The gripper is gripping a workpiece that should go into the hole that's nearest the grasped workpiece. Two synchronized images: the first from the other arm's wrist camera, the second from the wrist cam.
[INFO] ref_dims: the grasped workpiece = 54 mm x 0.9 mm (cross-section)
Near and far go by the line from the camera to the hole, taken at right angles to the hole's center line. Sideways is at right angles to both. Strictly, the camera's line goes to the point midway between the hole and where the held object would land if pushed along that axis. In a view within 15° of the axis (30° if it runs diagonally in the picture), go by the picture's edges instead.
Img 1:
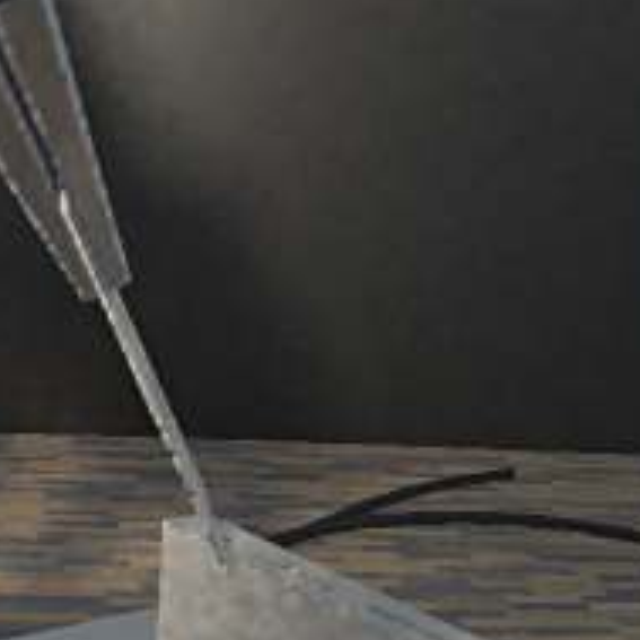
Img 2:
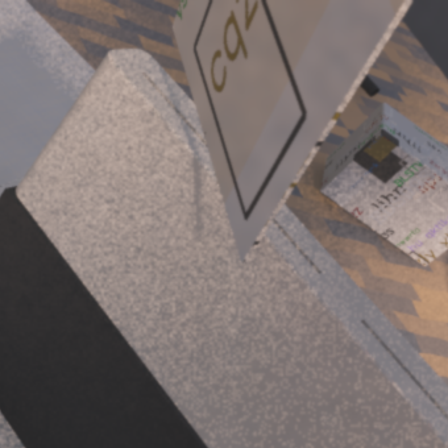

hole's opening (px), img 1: (259, 554)
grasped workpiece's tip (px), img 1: (215, 529)
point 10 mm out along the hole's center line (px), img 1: (262, 512)
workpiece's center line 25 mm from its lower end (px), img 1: (172, 434)
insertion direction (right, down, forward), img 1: [-0.07, 0.96, 0.26]
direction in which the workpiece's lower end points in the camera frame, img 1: [0.34, 0.82, 0.47]
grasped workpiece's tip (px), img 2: (206, 136)
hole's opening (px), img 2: (226, 167)
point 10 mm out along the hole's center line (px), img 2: (261, 129)
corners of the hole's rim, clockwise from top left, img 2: (143, 75), (147, 75), (318, 268), (315, 269)
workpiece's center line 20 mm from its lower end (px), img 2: (239, 59)
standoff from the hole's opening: 6 mm
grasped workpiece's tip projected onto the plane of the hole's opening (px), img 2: (186, 159)
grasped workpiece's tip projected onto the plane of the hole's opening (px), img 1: (213, 555)
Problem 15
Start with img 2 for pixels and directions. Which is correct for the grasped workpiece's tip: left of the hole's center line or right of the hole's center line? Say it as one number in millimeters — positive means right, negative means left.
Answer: -7
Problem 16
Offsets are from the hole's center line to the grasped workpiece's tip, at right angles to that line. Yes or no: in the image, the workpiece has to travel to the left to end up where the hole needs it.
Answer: No
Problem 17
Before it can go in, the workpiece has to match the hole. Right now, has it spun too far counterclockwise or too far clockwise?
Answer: clockwise
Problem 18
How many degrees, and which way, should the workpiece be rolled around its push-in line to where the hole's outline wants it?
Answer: 26.8° counterclockwise.
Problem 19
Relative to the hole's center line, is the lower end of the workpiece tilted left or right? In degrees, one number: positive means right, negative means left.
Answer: 11.2
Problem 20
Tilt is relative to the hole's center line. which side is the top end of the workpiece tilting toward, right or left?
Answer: left
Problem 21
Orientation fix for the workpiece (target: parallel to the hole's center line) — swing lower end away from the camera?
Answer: no
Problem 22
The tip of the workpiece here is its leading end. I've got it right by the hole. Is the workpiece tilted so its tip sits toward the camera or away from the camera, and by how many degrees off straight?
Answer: Tip away from the camera, 25.8°
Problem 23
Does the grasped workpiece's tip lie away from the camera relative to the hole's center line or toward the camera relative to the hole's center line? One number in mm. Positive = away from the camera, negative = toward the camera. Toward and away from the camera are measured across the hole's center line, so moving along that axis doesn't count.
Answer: -8
